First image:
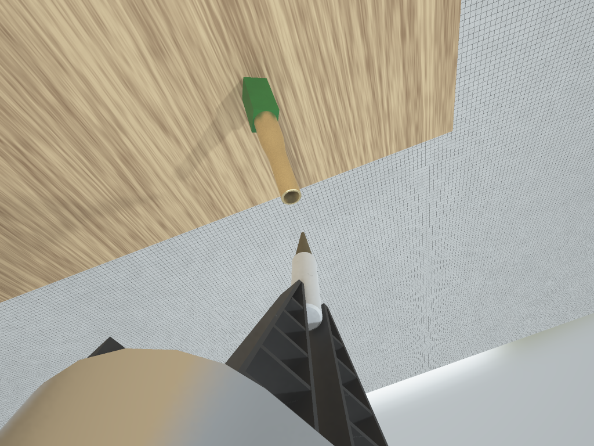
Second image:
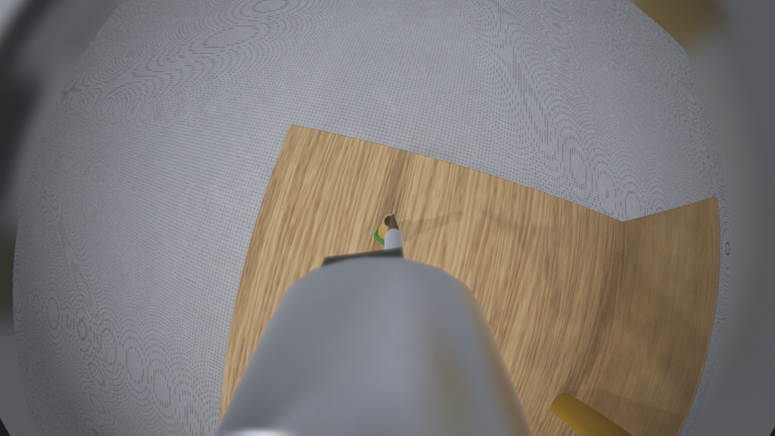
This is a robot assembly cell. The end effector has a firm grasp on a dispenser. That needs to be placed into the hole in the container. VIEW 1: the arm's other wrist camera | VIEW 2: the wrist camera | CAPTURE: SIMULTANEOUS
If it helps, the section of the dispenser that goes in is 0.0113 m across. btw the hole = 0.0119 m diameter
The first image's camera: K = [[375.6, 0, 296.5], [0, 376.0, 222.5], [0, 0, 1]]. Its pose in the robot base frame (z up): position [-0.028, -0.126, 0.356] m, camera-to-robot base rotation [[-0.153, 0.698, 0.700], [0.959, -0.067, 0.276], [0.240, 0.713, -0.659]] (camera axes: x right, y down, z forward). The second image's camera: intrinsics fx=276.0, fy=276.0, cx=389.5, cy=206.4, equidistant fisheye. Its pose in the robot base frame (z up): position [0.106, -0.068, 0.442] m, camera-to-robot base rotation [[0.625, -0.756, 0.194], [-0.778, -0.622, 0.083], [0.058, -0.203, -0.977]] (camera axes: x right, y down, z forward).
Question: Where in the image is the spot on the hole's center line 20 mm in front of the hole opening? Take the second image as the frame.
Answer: (391, 217)
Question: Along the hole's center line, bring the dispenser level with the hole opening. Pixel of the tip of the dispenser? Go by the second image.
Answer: (390, 221)
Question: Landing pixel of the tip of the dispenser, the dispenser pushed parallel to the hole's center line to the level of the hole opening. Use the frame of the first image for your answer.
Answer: (290, 198)
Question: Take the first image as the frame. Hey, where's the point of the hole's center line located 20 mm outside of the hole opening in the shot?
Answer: (298, 217)
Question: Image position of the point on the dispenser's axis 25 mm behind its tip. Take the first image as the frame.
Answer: (303, 248)
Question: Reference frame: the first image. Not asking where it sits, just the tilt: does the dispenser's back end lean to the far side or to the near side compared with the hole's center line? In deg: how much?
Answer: near side, 31°
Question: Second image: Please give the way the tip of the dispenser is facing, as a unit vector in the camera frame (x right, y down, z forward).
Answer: [0.00, -0.33, 0.94]
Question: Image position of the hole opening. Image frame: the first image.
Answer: (291, 197)
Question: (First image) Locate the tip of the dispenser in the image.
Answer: (302, 233)
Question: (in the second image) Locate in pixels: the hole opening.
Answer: (389, 221)
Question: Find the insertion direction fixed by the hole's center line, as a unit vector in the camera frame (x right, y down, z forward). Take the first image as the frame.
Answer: [-0.24, -0.71, 0.66]
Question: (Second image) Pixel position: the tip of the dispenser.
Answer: (393, 215)
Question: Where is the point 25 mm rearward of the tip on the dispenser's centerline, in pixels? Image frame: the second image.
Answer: (393, 226)
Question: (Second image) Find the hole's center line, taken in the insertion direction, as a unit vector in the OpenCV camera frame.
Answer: [-0.06, 0.20, 0.98]
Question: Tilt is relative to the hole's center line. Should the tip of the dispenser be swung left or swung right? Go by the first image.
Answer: It should be swung left.
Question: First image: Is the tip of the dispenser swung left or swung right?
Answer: It's swung right.
